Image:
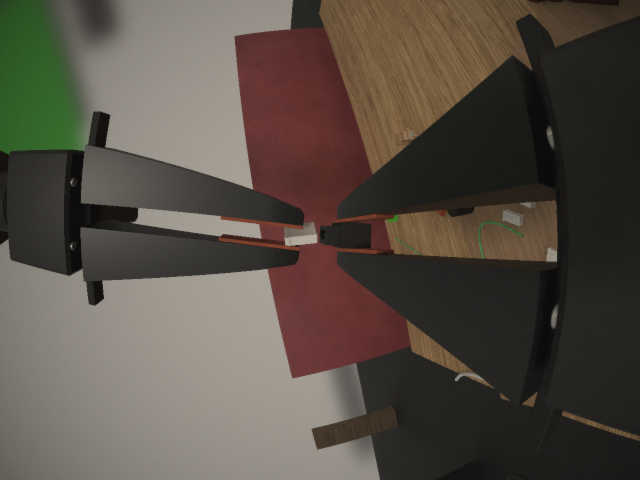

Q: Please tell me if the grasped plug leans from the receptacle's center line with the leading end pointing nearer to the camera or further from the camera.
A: Nearer

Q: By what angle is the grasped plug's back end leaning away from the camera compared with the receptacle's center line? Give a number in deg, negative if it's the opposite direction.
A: 5

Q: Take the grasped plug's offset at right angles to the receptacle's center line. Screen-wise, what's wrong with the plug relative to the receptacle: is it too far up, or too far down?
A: It's too far up on the screen.

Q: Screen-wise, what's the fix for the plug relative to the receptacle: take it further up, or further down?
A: Take it further down on the screen.

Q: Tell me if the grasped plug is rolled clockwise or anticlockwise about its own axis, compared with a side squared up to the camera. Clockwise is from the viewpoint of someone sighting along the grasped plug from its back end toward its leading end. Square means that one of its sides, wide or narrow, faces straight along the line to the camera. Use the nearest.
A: Clockwise

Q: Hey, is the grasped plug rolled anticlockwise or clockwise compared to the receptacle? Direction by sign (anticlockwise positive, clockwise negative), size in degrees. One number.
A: -29

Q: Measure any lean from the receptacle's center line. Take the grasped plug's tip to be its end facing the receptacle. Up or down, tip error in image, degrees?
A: Up 7°

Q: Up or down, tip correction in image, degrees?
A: Down 7°

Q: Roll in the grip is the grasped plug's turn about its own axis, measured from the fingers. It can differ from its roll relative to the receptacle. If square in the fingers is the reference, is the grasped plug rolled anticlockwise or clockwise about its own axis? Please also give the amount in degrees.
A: Clockwise, 20°

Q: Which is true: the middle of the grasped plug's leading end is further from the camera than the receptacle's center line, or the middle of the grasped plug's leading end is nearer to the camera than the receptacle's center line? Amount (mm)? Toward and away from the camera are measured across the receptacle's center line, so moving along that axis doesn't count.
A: Can't tell exactly from this view: somewhere between 14.0 mm nearer and 2.0 mm nearer. I'd look again from closer, or from another side.
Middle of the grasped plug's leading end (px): x=315, y=232
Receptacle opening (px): x=322, y=234
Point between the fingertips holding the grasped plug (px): x=300, y=236
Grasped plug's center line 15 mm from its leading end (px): x=287, y=235
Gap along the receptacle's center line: 4.8 mm
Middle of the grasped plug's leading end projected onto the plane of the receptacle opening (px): x=325, y=232
